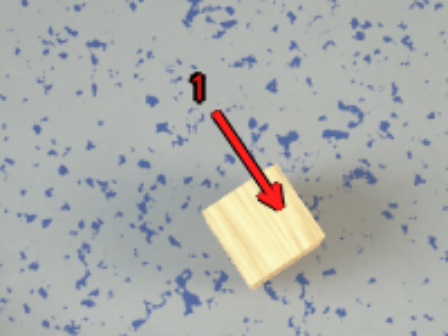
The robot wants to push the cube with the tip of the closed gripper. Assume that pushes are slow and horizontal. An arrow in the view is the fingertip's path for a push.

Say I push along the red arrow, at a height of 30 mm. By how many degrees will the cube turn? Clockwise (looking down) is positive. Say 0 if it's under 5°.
37
